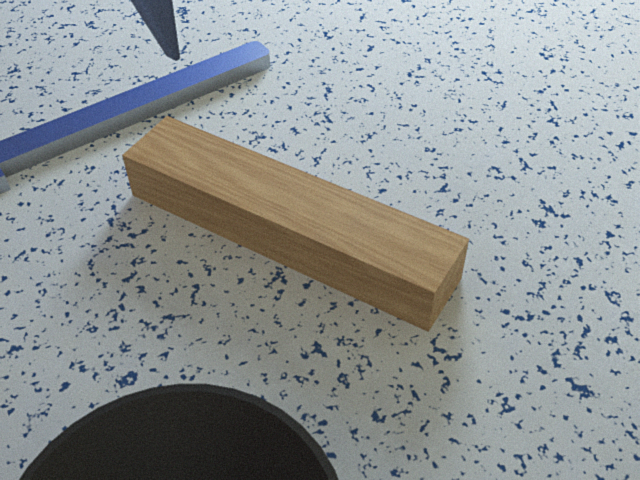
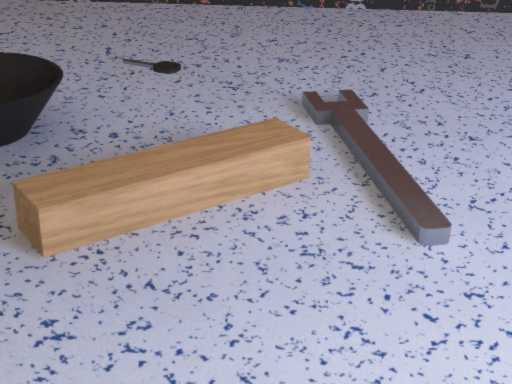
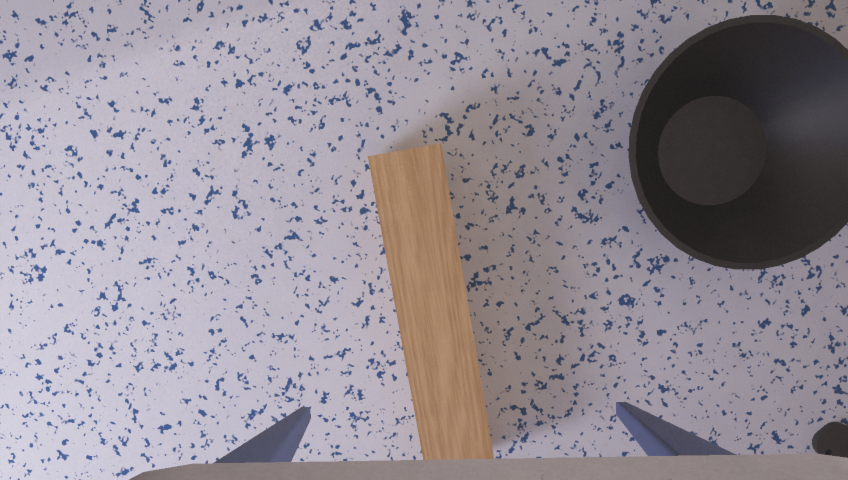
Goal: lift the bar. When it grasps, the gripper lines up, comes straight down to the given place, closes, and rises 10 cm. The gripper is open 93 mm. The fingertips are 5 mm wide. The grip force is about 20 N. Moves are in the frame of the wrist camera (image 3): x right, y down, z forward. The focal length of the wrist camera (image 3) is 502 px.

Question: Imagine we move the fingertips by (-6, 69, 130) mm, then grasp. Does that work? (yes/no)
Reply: yes

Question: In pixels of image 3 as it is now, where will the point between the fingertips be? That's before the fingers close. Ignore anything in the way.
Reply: (434, 453)

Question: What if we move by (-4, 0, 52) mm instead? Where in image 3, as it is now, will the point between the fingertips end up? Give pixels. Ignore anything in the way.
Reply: (444, 367)

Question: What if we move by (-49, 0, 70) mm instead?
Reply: (340, 357)
